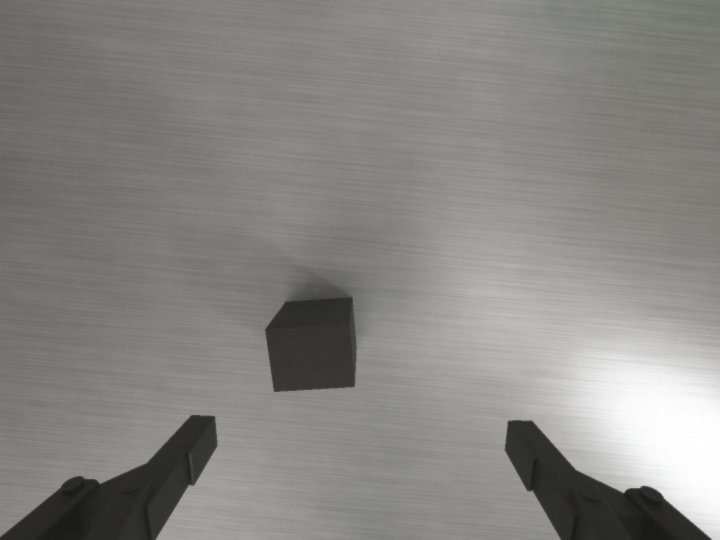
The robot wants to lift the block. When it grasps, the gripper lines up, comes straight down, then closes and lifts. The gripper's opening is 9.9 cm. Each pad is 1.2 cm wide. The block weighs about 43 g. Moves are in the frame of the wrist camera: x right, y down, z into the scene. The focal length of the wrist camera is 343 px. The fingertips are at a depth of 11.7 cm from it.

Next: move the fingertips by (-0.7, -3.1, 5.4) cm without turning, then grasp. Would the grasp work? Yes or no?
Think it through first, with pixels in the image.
Open fingertips: (247, 318) and (444, 320)
Their height above the table: 2.1 cm
Way in: clear.
The fingers overlap it by 2.0 cm from their tips.
Width at the pads: 3.8 cm
Once gripped, the pads press on it head-on.
Weight: about 43 g
Center of mass: (316, 340), 1.3 cm horizontally from the middle of where it's gripped
The pads can hold that.
Answer: Yes
